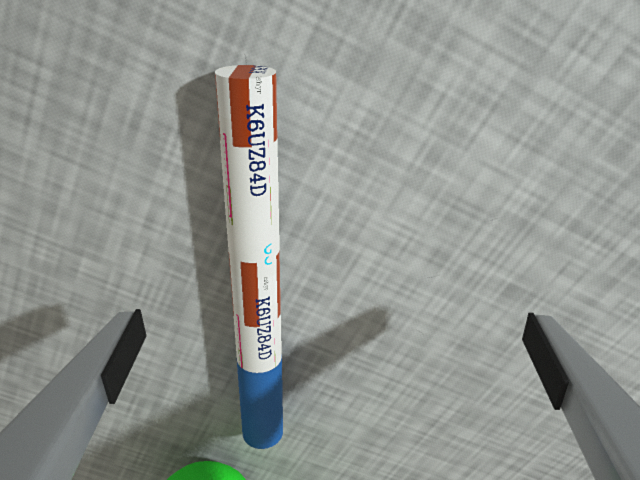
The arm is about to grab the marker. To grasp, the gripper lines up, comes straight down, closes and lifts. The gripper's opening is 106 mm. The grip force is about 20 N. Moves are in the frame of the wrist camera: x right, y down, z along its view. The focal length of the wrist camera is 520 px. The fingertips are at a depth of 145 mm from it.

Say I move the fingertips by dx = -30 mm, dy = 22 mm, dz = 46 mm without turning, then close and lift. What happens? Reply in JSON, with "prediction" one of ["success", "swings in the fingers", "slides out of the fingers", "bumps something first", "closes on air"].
{"prediction": "success"}

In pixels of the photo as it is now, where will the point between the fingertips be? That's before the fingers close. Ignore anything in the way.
(246, 364)
